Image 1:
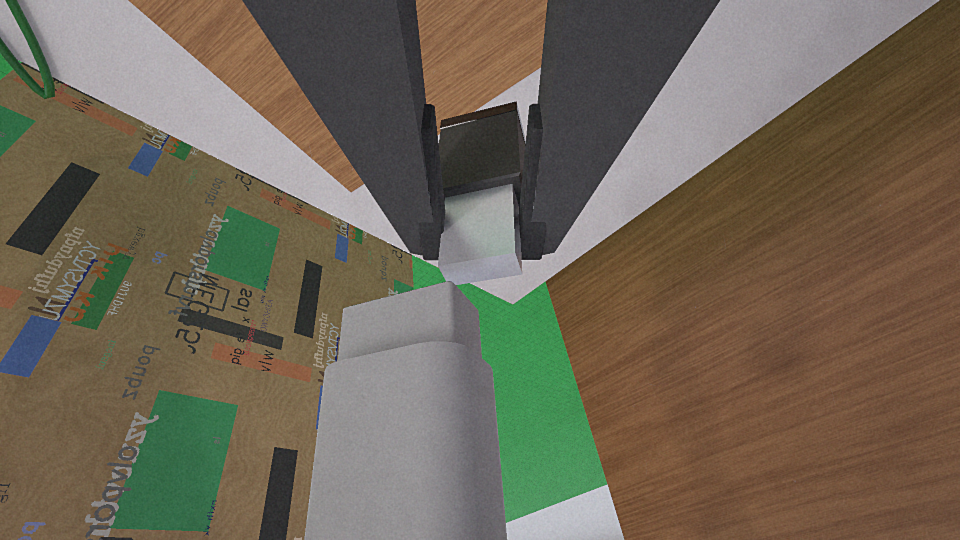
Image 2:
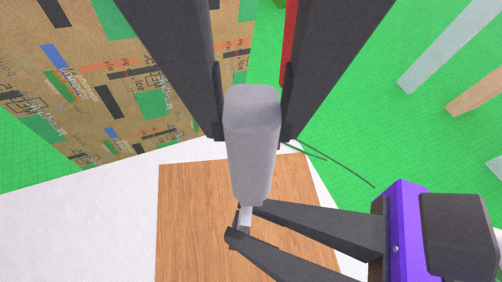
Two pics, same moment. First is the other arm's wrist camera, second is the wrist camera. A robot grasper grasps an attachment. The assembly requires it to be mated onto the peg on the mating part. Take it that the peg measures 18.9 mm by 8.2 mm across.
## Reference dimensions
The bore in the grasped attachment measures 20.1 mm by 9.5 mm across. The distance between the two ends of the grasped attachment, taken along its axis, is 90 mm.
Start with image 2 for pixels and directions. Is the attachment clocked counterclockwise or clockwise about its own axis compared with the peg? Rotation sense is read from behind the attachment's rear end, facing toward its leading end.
counterclockwise
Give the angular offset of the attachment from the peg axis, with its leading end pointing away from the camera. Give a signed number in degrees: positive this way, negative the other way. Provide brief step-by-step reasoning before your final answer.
If it were straight, the attachment would be seen about 29° from end-on
It's seen about 25° from end-on
Its rear end leans 29 - 25 = 4° towards the camera, so its leading end points away from the camera
=> 4
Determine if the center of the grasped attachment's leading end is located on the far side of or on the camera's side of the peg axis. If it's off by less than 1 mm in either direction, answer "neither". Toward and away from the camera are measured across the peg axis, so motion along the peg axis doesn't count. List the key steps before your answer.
Image 2: leading end at (251, 189), peg at (246, 213)
Image 1: leading end at (412, 309), peg at (480, 270)
Let g be the gap along the axis, d the offset away from image 2's camera, and s the offset to the right in image 2
s ≈ -3.3 mm
In image 2 it looks 18.1 mm out along the axis: 0.39 g + 0.92 d + 0.02 s = 18.1
In image 1 it looks 9.6 mm out along the axis: 0.77 g + 0.04 d - 0.64 s = 9.6
Solving: g = 8.9 mm, d = 16.0 mm
=> far side
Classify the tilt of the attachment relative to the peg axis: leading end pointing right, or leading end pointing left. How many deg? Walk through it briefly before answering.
Leading end at (251, 189)
50 mm back along its center line: (251, 153)
If it were straight, that would be at (264, 152)
The difference has a component of 11.3 px left
At about 1.63 px/mm, that's 11.3 / 1.63 = 6.9 mm
Its rear end leans asin(6.9 / 50) = 8° that way, so its leading end points right
=> 8° right
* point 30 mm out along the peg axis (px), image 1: (477, 387)
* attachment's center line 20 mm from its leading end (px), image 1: (411, 394)
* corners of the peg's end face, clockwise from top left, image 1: (437, 265), (515, 252), (522, 274), (448, 286)
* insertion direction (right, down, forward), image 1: [0.02, -0.77, 0.64]
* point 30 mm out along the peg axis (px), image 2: (253, 196)
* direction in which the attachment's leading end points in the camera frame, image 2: [0.00, 0.60, 0.80]
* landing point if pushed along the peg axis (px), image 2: (249, 194)
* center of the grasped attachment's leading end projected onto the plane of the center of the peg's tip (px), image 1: (416, 279)
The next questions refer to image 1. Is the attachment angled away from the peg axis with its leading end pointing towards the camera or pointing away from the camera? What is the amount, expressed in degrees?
7° towards
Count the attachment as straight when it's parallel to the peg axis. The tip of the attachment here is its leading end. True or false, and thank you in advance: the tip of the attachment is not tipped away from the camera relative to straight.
True
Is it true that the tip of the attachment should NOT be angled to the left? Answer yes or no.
yes
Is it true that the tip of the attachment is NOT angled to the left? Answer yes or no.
no
